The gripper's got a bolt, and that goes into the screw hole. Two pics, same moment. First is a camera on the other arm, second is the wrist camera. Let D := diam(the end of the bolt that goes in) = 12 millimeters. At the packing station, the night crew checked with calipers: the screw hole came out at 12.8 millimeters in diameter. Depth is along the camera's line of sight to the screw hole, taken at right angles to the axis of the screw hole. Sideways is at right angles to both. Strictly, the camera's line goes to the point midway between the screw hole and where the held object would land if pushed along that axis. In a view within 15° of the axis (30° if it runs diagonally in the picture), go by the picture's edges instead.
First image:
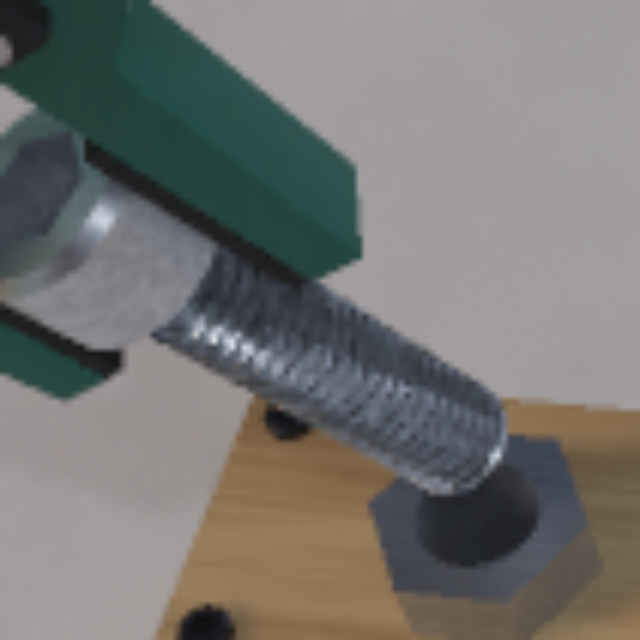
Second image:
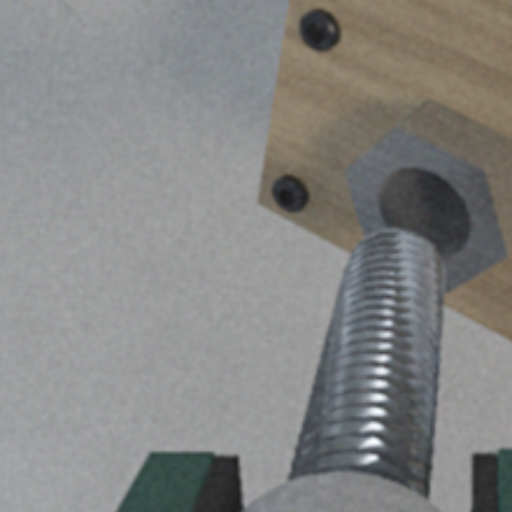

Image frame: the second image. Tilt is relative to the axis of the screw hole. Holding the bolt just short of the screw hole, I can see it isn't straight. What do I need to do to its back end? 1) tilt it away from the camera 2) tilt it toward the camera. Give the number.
1
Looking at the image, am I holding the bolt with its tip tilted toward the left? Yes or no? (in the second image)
Yes
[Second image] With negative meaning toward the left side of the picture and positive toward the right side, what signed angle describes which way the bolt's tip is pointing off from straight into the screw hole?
-15°
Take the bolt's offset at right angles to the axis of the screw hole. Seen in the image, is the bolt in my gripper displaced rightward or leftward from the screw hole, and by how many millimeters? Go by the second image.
Rightward, 2 mm
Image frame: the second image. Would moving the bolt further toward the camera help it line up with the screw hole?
Yes
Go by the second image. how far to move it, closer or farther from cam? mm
closer, 3 mm
